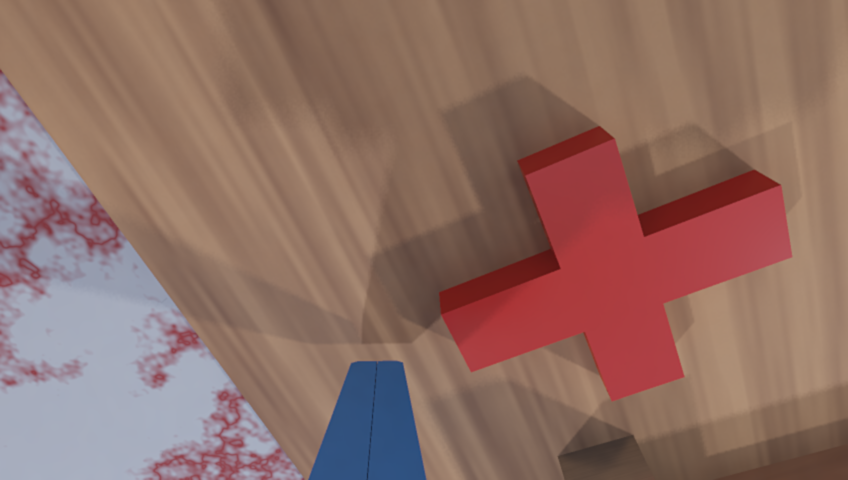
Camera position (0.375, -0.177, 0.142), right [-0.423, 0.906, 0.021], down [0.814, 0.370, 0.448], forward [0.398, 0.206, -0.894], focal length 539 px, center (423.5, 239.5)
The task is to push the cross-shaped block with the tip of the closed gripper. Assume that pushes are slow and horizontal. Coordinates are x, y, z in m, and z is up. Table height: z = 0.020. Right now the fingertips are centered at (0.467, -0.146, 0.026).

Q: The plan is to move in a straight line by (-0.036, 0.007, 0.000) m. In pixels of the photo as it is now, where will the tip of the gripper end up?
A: (461, 270)

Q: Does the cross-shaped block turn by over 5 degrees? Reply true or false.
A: true

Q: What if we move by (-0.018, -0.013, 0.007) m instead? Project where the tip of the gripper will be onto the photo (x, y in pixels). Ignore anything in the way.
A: (356, 314)
